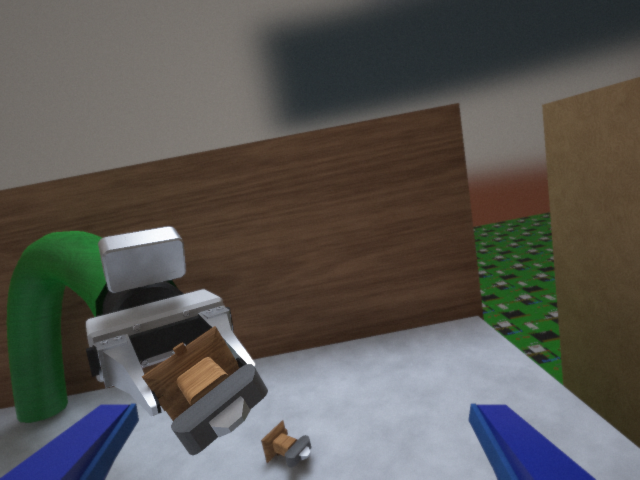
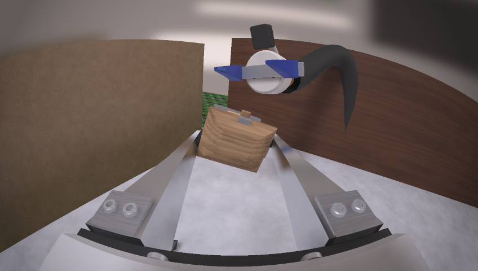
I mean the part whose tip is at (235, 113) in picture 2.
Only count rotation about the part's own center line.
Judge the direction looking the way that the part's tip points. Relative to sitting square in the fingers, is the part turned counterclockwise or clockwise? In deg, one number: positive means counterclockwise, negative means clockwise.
-19
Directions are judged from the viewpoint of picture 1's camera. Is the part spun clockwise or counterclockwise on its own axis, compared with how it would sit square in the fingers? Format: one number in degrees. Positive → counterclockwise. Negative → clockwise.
19
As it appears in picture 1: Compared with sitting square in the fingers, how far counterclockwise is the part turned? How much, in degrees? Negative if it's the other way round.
19
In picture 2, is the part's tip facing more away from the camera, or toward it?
Away
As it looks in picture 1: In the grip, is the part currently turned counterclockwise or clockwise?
Counterclockwise
